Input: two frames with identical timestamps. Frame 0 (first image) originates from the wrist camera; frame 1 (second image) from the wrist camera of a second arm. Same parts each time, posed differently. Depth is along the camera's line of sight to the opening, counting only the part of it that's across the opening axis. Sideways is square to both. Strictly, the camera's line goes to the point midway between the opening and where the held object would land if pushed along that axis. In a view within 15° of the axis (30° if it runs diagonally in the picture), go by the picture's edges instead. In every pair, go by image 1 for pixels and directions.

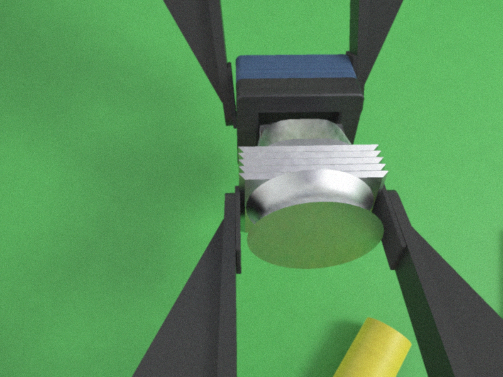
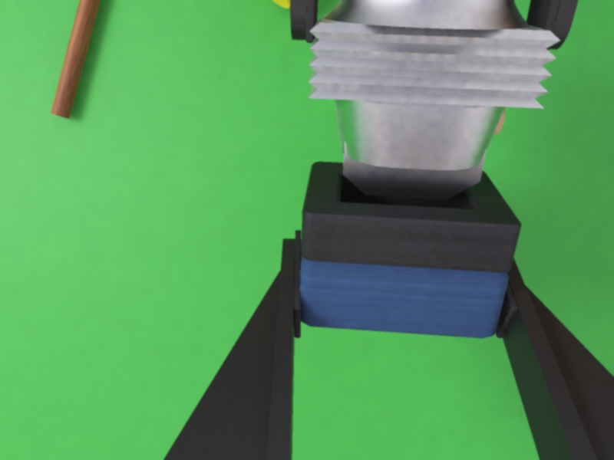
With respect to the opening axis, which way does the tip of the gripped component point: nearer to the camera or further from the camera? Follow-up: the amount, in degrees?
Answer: 0°
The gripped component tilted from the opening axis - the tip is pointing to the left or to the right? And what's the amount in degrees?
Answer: 0°
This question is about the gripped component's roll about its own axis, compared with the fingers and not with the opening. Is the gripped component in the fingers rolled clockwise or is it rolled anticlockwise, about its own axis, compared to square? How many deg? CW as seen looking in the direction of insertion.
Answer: 0°
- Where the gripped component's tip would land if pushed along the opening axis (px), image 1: (297, 133)
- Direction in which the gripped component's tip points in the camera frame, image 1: [-0.03, -0.72, 0.69]

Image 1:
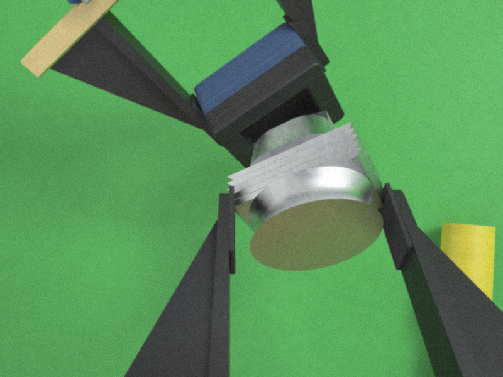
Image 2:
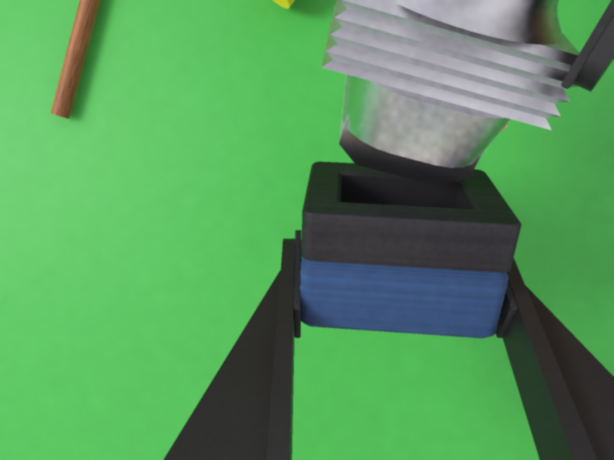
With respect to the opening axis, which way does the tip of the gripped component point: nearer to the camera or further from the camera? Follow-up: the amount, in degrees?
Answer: Further, 13°
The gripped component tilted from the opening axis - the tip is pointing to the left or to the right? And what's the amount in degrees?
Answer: Right, 14°
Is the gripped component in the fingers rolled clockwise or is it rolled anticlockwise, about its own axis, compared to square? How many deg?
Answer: Anticlockwise, 30°
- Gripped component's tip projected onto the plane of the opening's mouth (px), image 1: (290, 124)
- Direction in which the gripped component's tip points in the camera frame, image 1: [-0.03, -0.72, 0.69]

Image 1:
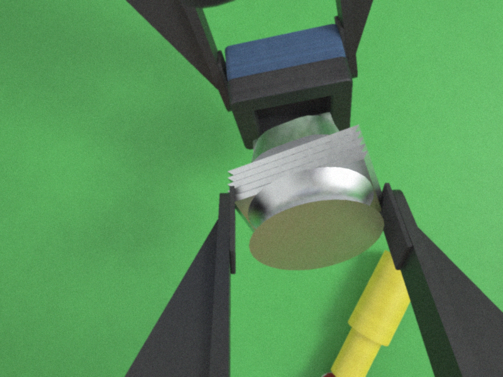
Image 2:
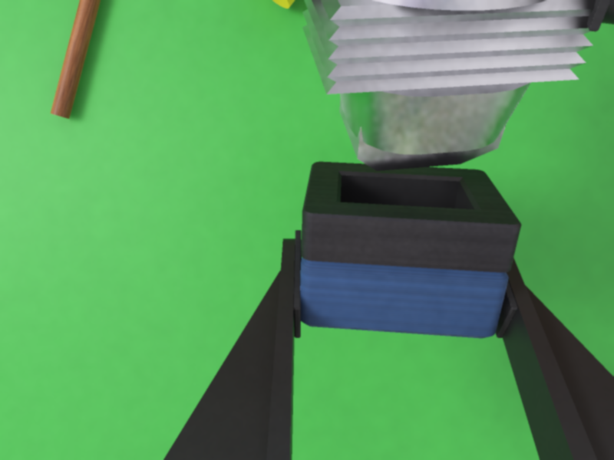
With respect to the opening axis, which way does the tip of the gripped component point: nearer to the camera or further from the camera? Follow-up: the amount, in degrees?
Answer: Further, 17°
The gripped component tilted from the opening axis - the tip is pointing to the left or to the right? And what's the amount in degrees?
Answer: 0°
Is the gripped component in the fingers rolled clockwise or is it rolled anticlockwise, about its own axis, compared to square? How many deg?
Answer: Anticlockwise, 25°
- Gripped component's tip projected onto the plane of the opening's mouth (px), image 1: (293, 112)
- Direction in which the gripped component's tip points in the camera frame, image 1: [-0.03, -0.72, 0.69]

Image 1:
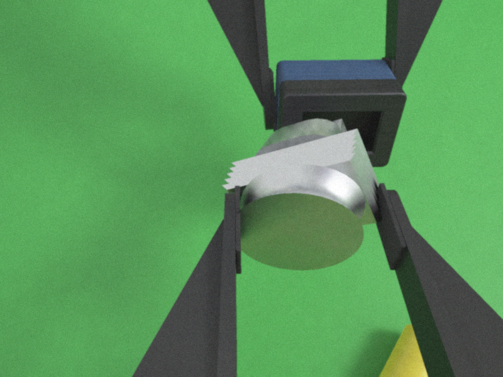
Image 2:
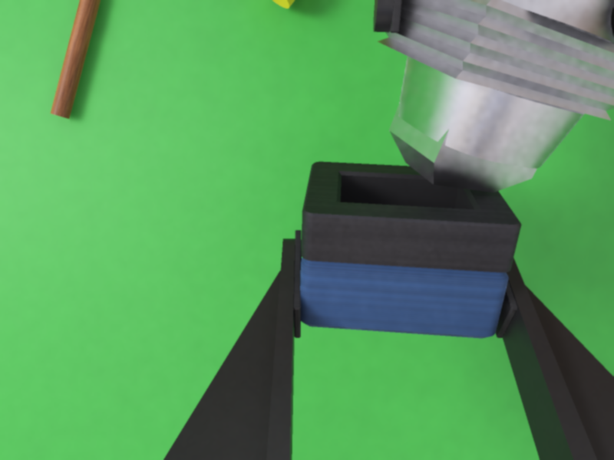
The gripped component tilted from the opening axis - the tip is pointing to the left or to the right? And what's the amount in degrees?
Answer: Right, 15°
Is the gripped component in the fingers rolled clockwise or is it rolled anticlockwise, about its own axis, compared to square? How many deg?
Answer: Anticlockwise, 28°
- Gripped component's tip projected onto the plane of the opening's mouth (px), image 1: (312, 135)
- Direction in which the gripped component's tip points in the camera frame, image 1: [0.23, -0.66, 0.72]
